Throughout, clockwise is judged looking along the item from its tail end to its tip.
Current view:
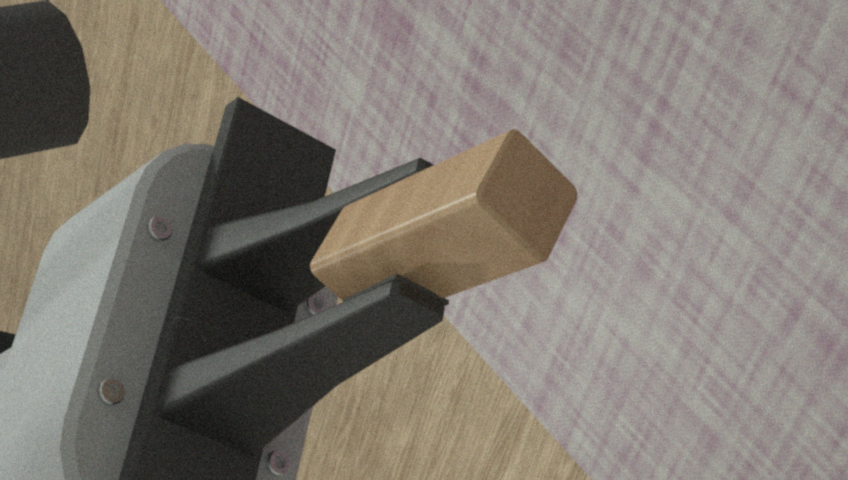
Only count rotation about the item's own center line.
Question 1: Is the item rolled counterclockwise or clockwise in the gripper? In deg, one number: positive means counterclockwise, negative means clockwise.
16

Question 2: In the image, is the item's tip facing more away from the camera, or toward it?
toward
